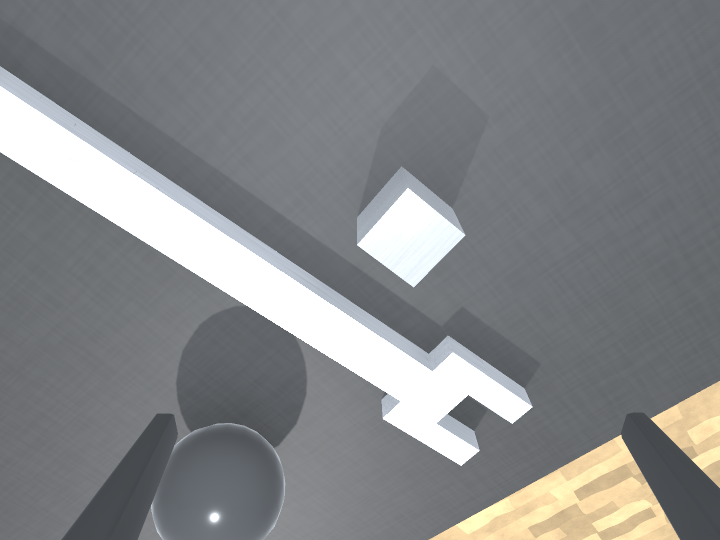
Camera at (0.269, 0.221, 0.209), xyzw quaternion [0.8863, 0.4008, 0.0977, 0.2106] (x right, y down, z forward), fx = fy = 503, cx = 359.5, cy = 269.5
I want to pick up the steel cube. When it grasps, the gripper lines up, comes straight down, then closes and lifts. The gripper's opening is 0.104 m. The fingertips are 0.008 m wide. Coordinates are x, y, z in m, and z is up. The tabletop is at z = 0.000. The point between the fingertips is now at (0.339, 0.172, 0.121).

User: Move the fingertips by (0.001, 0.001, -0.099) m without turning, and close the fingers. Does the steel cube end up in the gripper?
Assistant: No.

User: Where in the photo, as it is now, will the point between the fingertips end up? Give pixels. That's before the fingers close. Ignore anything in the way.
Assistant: (385, 249)

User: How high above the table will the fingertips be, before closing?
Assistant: 0.023 m

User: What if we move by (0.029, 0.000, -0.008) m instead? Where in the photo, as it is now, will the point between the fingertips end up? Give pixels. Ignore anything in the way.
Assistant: (466, 462)

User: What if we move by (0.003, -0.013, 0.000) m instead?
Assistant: (366, 459)
